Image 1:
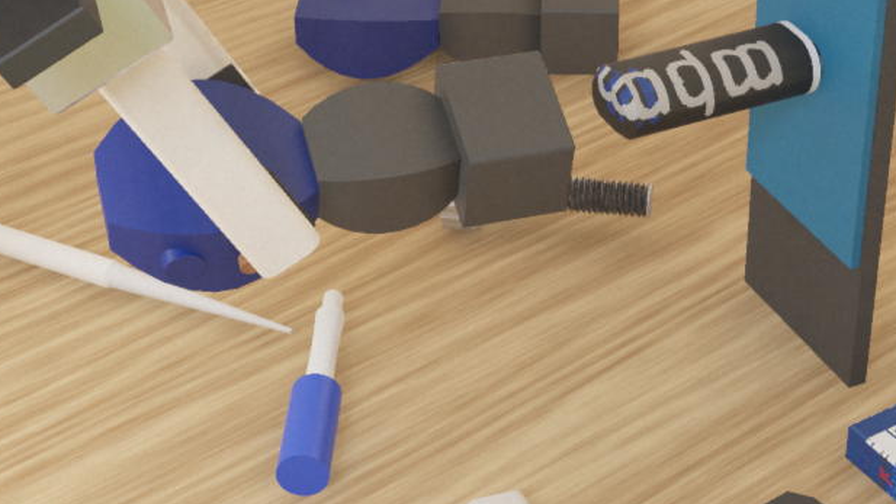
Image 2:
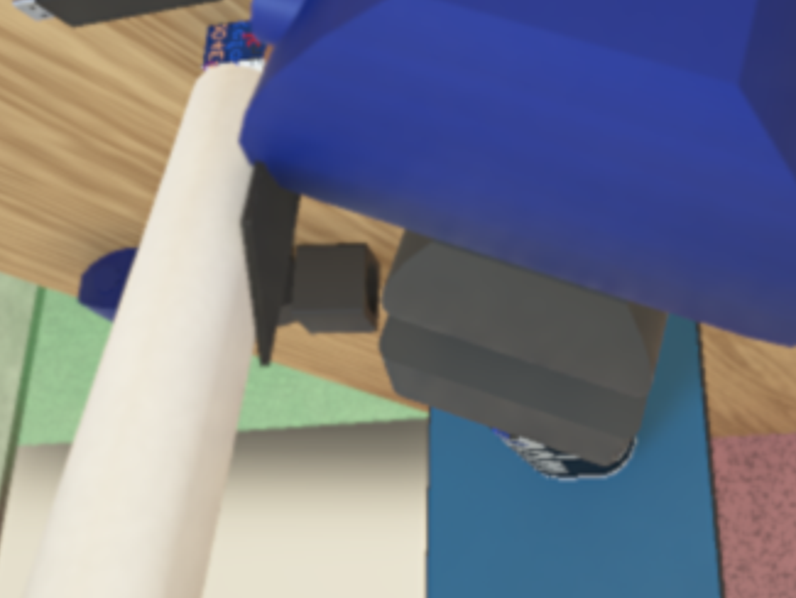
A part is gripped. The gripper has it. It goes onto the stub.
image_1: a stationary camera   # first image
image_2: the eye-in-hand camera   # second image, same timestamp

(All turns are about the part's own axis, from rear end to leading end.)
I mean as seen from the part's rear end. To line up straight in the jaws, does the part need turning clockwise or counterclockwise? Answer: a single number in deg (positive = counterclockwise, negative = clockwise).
18
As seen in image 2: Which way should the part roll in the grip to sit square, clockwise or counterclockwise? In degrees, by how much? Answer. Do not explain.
18° counterclockwise
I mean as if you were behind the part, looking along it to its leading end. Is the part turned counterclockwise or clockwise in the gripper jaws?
clockwise
